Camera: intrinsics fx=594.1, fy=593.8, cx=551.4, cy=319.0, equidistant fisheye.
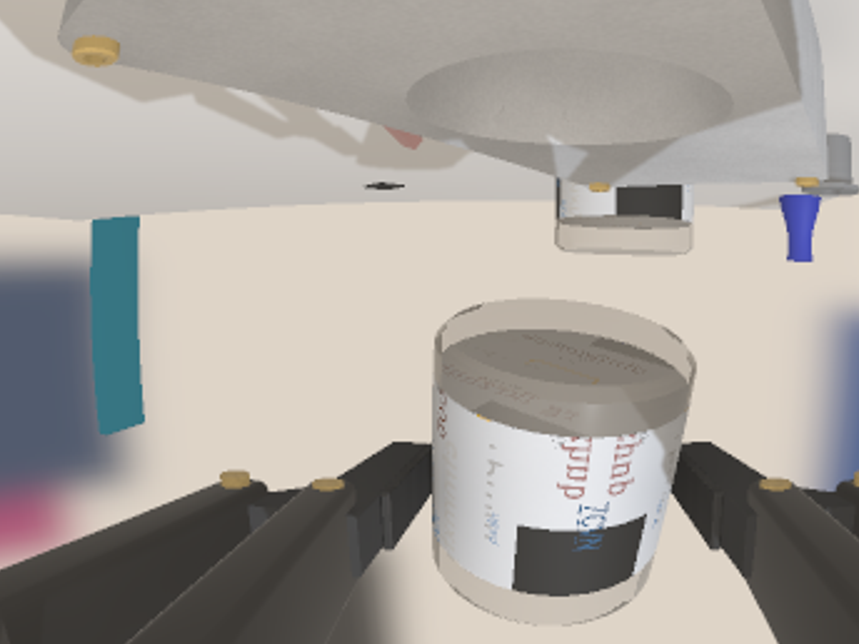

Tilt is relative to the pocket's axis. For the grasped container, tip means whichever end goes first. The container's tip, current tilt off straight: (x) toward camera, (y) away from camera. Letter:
x
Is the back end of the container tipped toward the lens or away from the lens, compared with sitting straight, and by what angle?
Away from the lens, 14°
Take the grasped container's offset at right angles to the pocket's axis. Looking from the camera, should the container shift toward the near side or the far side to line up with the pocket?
Near side
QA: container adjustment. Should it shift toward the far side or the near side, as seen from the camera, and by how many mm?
Near side, 15.5 mm
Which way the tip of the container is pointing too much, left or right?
It points too much to the right.
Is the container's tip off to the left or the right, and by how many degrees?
The right, 5°
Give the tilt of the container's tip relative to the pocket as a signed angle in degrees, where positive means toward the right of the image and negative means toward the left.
+5°
